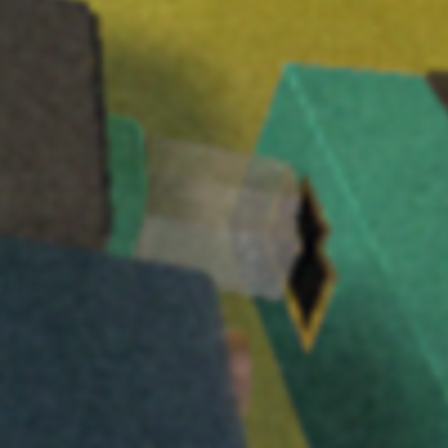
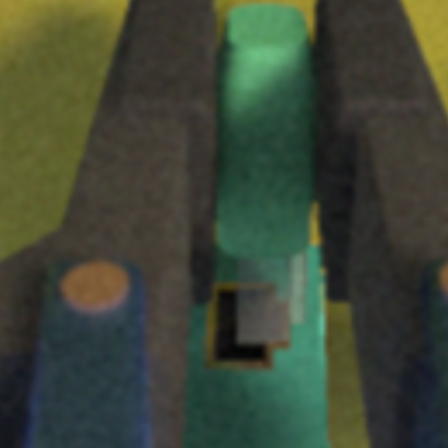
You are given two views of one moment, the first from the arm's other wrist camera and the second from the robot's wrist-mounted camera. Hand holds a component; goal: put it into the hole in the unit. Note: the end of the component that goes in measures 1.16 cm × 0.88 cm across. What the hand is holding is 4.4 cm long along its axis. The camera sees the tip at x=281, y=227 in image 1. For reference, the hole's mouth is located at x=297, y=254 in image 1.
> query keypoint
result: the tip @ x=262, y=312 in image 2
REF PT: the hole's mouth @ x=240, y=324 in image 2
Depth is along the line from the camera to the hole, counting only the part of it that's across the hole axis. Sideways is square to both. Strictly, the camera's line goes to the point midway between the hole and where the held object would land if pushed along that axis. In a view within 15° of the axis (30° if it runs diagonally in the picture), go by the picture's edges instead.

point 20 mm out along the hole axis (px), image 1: x=101, y=245
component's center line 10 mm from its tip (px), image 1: x=181, y=209
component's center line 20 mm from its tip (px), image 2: x=264, y=194
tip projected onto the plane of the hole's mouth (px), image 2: x=262, y=323
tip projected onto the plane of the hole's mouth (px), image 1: x=305, y=228
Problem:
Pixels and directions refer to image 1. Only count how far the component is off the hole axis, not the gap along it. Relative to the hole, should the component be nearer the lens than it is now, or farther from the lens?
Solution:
Farther
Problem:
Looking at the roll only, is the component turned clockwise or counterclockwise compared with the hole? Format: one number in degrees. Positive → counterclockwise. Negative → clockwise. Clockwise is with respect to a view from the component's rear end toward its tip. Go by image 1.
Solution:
2
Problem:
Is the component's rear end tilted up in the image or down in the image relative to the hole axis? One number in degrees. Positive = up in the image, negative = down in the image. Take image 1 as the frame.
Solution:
6
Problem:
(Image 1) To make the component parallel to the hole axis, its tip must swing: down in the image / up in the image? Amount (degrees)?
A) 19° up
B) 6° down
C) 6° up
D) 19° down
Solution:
C
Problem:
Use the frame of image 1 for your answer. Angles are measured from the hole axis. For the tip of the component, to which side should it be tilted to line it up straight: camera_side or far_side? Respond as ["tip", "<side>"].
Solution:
["tip", "far_side"]
